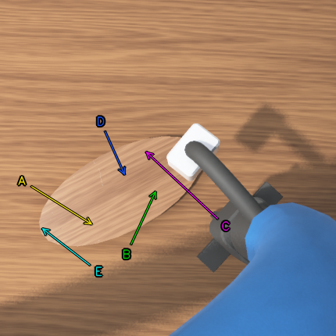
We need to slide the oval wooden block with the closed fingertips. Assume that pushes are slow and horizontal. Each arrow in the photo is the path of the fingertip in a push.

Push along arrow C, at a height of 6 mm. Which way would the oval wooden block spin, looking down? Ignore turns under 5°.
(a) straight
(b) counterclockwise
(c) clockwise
b
